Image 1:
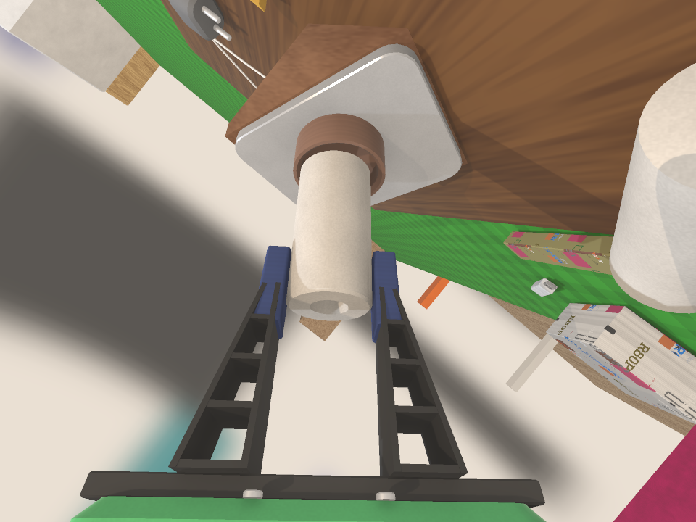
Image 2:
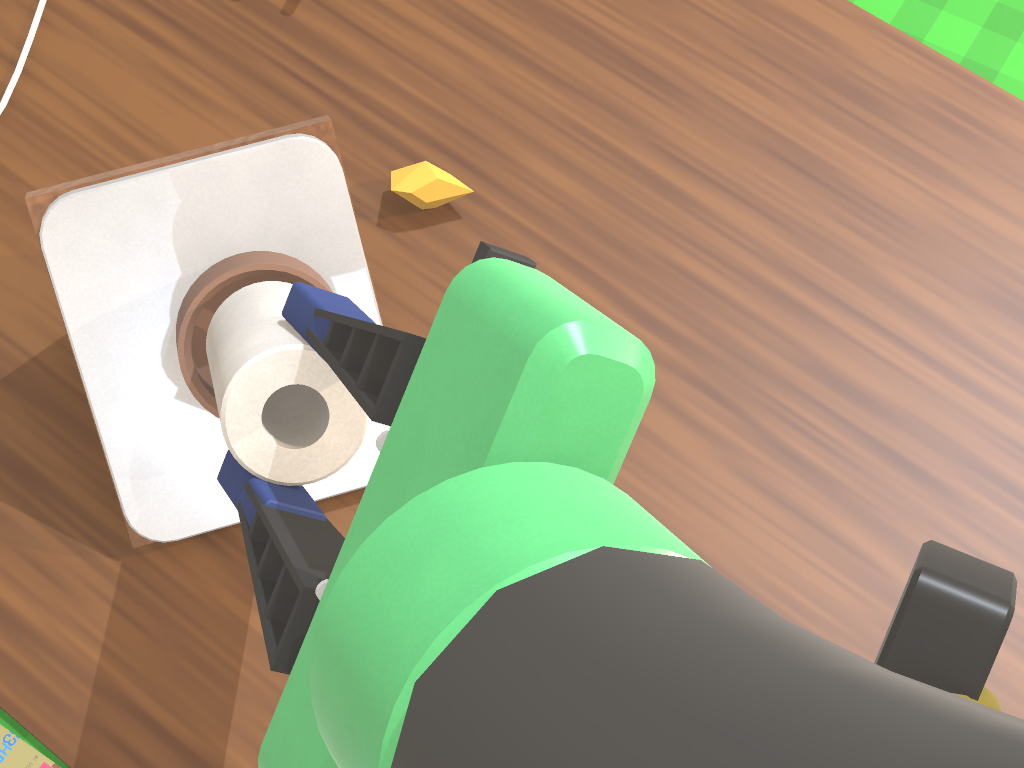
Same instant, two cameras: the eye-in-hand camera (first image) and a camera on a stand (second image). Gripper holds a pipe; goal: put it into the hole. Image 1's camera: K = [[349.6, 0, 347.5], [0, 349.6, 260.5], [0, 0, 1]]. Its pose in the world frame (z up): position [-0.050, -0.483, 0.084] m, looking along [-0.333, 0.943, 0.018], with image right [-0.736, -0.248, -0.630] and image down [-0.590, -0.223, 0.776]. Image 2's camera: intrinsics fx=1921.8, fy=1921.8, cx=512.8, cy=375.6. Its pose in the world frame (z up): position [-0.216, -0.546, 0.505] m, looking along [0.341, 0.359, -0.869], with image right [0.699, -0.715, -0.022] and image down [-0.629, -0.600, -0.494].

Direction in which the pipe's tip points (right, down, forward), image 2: [-0.20, -0.26, 0.94]
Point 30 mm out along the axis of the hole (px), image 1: [337, 224]
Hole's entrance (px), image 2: [264, 347]
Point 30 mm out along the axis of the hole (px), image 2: [274, 376]
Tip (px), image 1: [335, 176]
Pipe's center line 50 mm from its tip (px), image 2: [288, 394]
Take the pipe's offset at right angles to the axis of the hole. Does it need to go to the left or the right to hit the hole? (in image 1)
right
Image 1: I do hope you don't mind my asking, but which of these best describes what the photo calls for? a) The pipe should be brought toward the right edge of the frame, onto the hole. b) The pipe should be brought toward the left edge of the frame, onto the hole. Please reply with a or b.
a
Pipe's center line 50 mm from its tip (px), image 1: [331, 264]
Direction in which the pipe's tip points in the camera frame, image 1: [0.02, -0.88, 0.48]
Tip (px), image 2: [271, 344]
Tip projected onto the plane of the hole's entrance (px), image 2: [270, 342]
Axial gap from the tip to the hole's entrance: 1.7 mm
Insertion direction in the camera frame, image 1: [0.02, -0.88, 0.47]
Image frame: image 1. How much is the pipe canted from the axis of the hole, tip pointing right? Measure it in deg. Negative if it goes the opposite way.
0
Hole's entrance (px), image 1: [339, 175]
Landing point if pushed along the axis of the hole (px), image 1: [335, 174]
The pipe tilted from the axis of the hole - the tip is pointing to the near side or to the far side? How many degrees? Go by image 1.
0°
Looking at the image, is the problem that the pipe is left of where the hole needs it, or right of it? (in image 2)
It's right of it.
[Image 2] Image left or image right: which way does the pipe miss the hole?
Image right
